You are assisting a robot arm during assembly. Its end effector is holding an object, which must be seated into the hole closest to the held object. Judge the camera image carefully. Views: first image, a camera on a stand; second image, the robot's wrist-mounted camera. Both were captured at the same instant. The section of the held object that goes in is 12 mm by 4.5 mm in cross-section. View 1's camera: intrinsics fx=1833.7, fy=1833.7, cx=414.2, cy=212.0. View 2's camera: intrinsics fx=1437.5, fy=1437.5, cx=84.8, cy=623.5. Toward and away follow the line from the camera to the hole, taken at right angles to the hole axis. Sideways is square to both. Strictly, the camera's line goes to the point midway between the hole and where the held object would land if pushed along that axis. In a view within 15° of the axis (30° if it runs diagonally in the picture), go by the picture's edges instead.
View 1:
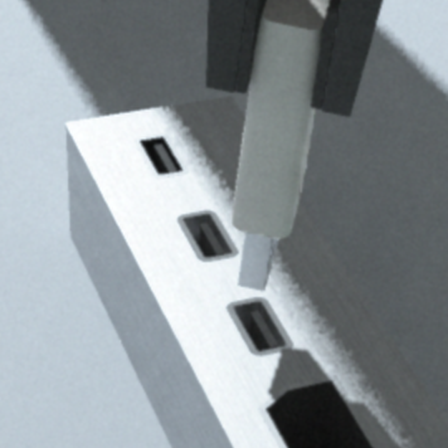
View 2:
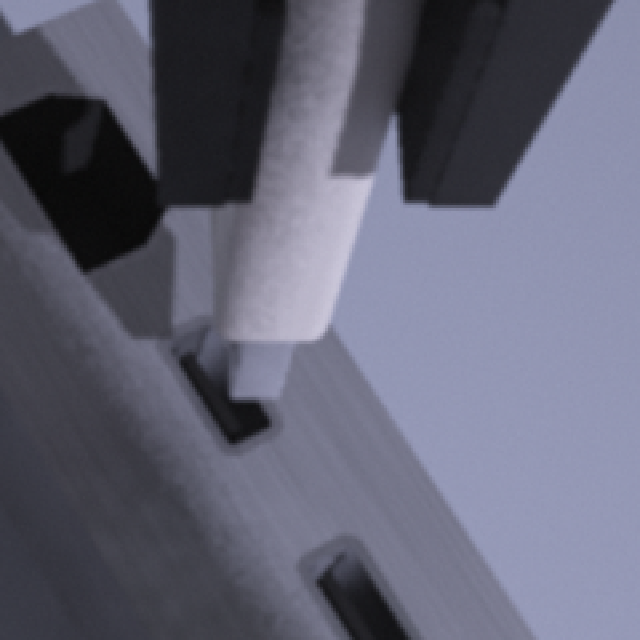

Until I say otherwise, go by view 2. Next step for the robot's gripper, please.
Swing the object's top 6.5 degrees to the right, pivoting on its tip. Roll it 30.2 degrees anticlockwise, as seen from its top. Move the object 1 mm to the left and 1 mm away from the viewer. Then guide it straight in.
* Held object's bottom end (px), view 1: (257, 266)
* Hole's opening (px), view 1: (259, 325)
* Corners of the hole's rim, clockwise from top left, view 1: (231, 306), (261, 300), (287, 345), (257, 352)
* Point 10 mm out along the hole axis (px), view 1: (260, 277)
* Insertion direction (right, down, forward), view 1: [-0.07, 0.82, 0.57]
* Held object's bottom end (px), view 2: (252, 341)
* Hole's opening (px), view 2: (219, 384)
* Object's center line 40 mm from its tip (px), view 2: (319, 34)
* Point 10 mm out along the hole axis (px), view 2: (240, 338)
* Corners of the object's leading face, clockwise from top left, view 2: (225, 284), (273, 284), (279, 399), (229, 399)
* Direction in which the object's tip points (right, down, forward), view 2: [0.00, 0.32, 0.95]
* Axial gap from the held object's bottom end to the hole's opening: 12 mm
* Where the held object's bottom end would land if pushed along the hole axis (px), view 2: (227, 394)
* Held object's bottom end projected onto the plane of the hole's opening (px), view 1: (255, 321)
